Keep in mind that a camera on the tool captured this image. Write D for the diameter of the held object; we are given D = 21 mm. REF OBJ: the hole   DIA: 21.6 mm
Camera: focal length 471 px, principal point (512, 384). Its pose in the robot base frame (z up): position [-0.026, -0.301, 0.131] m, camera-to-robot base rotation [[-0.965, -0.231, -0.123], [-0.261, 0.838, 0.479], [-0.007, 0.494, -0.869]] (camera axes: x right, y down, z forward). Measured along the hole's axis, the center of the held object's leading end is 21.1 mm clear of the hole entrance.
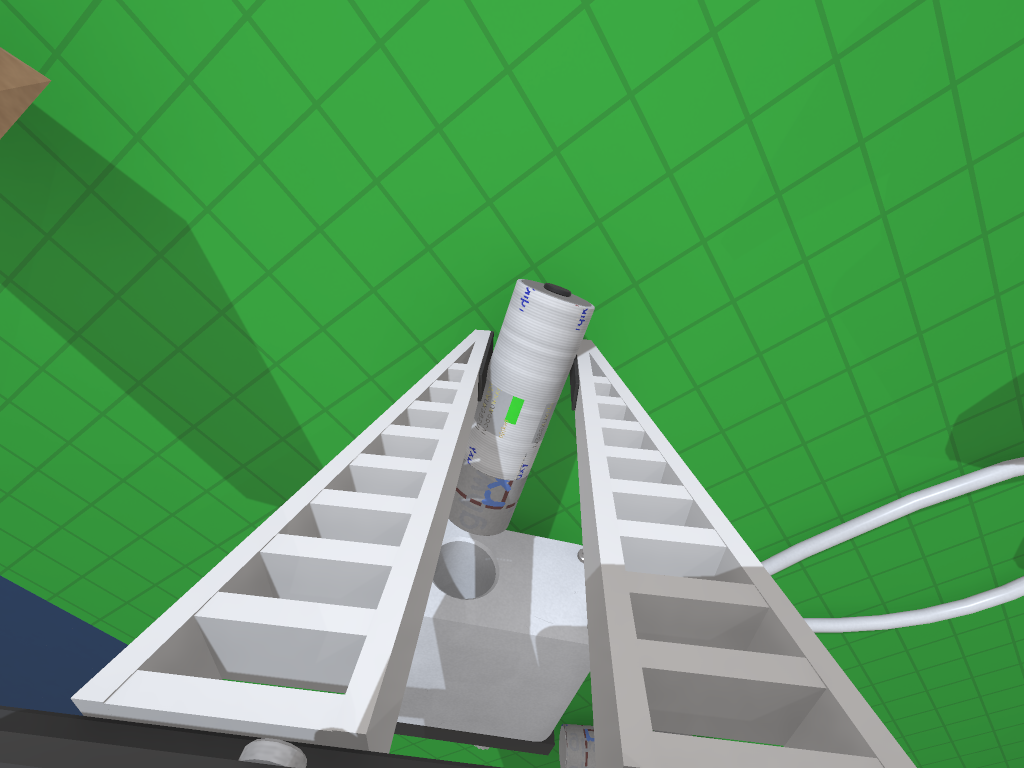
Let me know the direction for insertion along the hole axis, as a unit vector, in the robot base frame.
[0.00, 1.00, 0.00]

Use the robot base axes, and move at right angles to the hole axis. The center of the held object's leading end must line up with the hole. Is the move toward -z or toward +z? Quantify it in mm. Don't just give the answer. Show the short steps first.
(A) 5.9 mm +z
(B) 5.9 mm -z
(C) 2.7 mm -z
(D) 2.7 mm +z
Move to the right ≈ 1.5 mm, along [-0.99, 0.00, 0.16]
Move further from the camera ≈ -2.5 mm, along [-0.16, 0.00, -0.99]
z: 1.5 × 0.16 + -2.5 × -0.99 = 2.7 mm
Final answer: D

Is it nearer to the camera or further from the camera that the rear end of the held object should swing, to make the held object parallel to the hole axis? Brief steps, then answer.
If it were straight, the held object would be seen about 46° from end-on
It's seen about 55° from end-on
Its rear end leans 55 - 46 = 9° further from the camera, so its leading end points nearer to the camera
Final answer: nearer

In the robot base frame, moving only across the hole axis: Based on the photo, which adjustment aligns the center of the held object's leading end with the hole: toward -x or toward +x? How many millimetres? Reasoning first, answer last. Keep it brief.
Move to the right ≈ 1.5 mm, along [-0.99, 0.00, 0.16]
Move further from the camera ≈ -2.5 mm, along [-0.16, 0.00, -0.99]
x: 1.5 × -0.99 + -2.5 × -0.16 = -1.1 mm
Final answer: 1.1 mm -x

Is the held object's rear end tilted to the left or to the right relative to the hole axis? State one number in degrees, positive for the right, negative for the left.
+2

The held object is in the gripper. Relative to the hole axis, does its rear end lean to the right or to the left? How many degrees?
2° right

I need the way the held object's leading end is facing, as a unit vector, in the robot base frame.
[0.06, 0.98, 0.16]

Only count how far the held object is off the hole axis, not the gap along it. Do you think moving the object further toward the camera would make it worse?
No

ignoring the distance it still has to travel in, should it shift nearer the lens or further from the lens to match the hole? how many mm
nearer the lens, 2.5 mm
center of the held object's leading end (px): (475, 512)
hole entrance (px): (463, 566)
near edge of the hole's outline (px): (454, 594)
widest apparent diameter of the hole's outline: 67 px
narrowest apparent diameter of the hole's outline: 56 px
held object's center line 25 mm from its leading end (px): (501, 442)
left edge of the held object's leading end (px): (443, 501)
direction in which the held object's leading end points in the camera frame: [-0.32, 0.89, 0.32]
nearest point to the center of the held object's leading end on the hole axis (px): (478, 520)
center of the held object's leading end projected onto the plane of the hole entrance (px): (461, 558)
